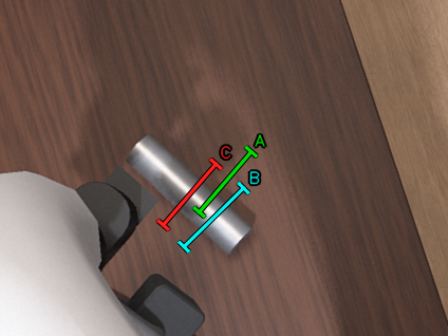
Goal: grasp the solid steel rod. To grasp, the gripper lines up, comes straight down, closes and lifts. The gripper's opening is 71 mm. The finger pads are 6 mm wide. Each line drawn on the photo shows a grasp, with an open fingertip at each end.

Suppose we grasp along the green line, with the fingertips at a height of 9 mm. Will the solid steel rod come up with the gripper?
No.
